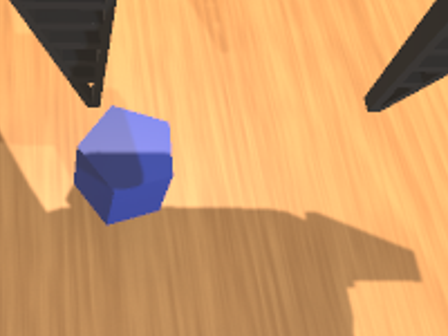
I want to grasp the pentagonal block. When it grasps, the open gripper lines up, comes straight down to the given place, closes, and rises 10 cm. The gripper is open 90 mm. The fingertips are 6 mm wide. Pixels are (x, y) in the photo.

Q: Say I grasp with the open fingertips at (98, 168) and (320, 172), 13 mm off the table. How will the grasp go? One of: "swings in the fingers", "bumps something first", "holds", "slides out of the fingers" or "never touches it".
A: bumps something first
